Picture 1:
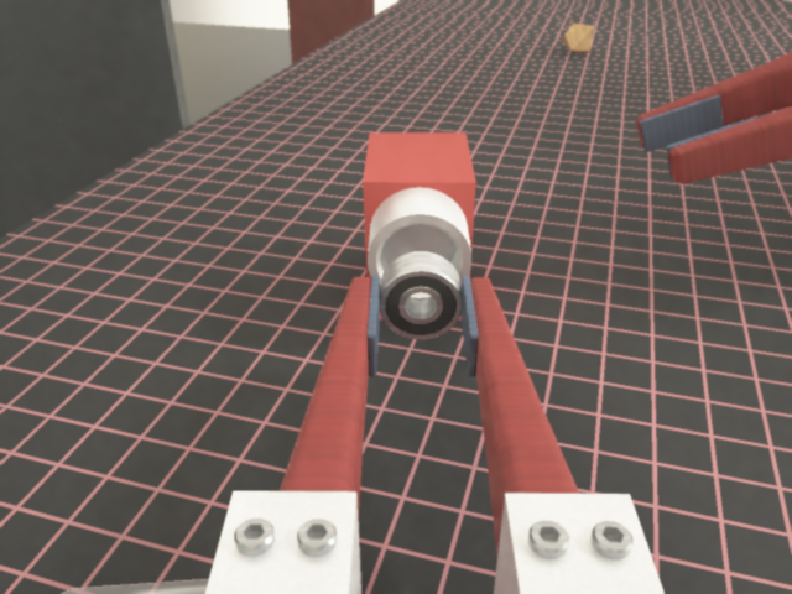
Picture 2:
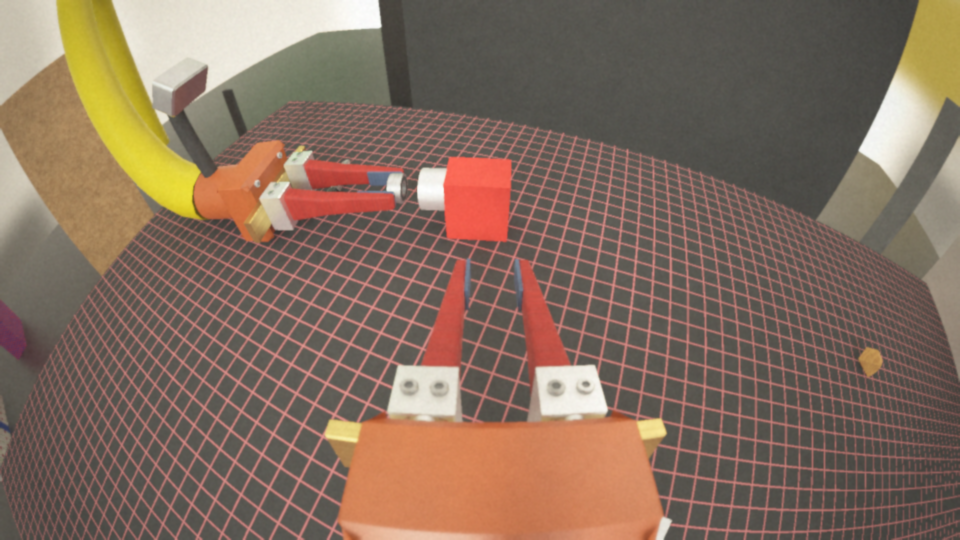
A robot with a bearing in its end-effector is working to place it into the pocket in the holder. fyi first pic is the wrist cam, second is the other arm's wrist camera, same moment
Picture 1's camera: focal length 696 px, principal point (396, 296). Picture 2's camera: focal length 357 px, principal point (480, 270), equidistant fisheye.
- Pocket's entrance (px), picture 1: (419, 261)
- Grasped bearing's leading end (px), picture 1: (420, 286)
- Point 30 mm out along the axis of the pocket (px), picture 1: (421, 327)
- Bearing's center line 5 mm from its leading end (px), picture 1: (420, 297)
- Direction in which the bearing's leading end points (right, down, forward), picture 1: [0.01, -0.54, 0.84]
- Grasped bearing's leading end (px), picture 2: (403, 188)
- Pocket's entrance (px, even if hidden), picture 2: (422, 188)
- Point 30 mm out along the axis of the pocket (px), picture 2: (379, 188)
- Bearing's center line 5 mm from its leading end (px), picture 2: (396, 188)
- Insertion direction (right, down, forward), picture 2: [1.00, 0.06, -0.05]
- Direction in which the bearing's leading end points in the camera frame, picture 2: [1.00, 0.06, -0.05]
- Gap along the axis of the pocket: 12.7 mm
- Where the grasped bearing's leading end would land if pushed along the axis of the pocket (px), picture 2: (422, 188)
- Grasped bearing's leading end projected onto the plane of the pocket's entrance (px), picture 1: (419, 261)
